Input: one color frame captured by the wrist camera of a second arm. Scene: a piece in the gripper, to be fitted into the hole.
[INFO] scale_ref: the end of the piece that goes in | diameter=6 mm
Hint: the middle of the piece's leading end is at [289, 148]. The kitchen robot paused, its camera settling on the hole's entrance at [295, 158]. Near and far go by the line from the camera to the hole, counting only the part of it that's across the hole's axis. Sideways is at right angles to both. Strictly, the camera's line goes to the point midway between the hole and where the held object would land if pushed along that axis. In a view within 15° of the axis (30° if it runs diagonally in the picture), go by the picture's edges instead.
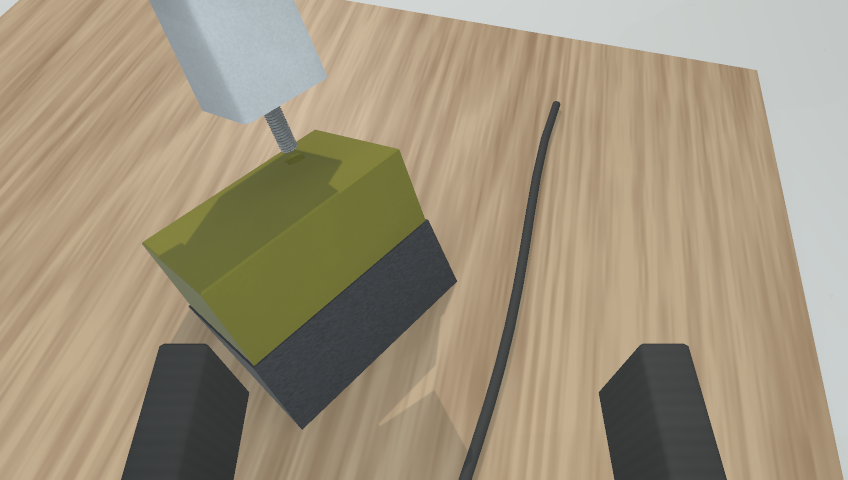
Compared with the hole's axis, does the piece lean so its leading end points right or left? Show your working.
Leading end at [289, 148]
30 mm back along its center line: [249, 61]
If it were straight, that would be at [245, 62]
The difference has a component of 3.5 px right
At about 3.4 px/mm, that's 3.5 / 3.4 = 1.0 mm
Its tail end leans asin(1.0 / 30) = 2° that way, so its leading end points left
Final answer: left
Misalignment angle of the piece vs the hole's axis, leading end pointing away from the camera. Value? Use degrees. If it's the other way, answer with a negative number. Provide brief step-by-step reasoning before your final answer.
If it were straight, the piece would be seen about 69° from end-on
It's seen about 67° from end-on
Its tail end leans 69 - 67 = 2° toward the camera, so its leading end points away from the camera
Final answer: +2
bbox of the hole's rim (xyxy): [286, 153, 304, 163]
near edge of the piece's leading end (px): [291, 151]
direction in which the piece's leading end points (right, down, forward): [0.25, 0.76, 0.61]
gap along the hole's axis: 4.0 mm
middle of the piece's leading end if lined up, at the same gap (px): [290, 148]
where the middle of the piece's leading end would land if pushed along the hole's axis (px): [294, 158]
